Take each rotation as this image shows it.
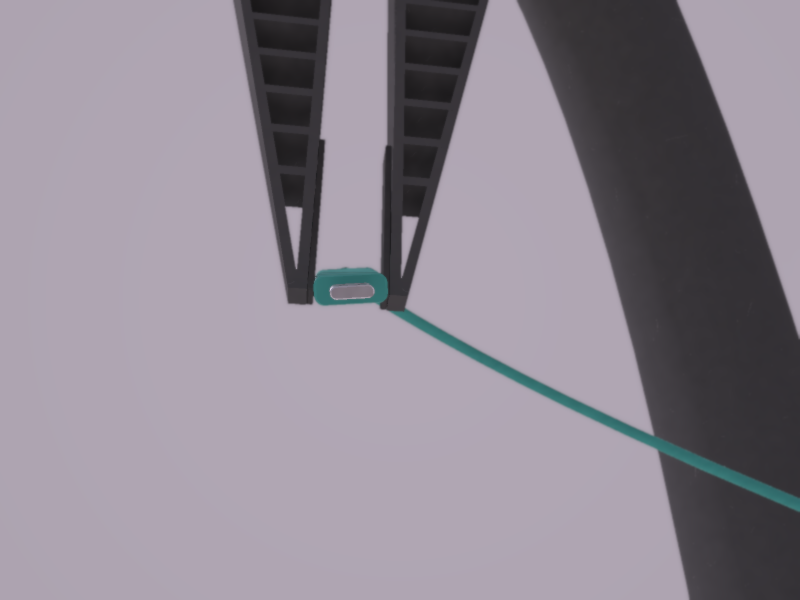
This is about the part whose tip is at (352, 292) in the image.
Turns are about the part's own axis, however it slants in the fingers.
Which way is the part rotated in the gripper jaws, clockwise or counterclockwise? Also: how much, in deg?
Counterclockwise, 7.3 degrees

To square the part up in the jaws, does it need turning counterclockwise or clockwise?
Clockwise
